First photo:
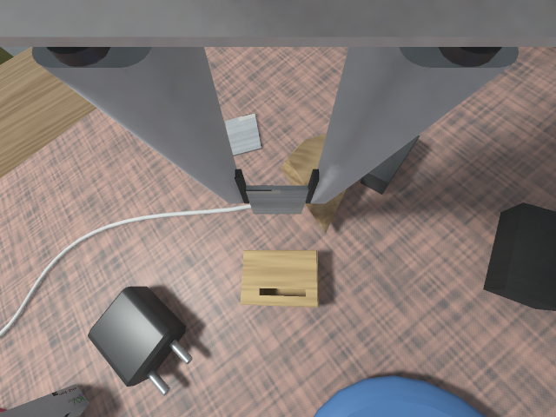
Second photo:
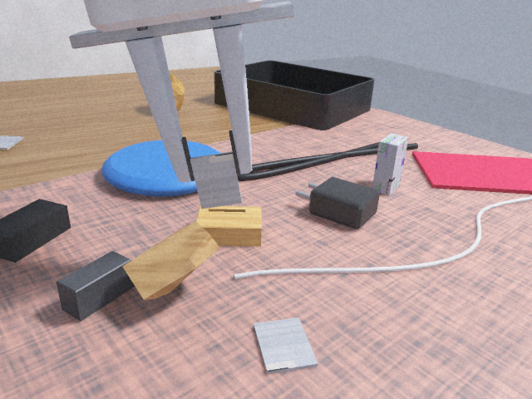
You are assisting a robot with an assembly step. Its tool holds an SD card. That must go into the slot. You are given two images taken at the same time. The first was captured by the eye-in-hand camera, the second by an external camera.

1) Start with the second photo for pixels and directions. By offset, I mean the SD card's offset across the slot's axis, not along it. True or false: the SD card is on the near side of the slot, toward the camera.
True

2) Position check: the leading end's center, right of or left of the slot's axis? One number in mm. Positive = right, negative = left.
-3.2

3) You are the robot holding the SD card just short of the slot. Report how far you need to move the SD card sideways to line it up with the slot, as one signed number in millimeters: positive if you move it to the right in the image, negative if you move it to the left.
+3.2 mm

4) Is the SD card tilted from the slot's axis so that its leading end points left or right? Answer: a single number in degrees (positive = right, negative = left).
+10

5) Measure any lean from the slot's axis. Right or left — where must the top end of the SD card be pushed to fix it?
It must be pushed to the right.

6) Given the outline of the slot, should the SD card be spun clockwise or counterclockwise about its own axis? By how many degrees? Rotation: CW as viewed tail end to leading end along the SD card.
1° clockwise
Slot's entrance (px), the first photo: [282, 292]
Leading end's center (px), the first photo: [277, 212]
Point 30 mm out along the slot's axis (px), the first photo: [271, 293]
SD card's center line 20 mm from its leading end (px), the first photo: [277, 198]
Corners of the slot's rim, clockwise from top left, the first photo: [259, 288], [305, 289], [305, 296], [259, 295]
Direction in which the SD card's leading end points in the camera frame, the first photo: [0.00, 0.31, 0.95]
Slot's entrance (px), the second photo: [227, 210]
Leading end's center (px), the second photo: [221, 205]
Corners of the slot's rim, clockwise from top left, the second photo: [208, 208], [245, 209], [245, 212], [208, 211]
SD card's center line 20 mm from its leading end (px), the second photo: [215, 174]
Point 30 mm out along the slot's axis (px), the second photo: [226, 170]
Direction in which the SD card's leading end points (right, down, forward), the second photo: [0.13, 0.88, 0.45]
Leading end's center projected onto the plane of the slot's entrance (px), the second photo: [222, 240]
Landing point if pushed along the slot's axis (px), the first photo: [284, 223]
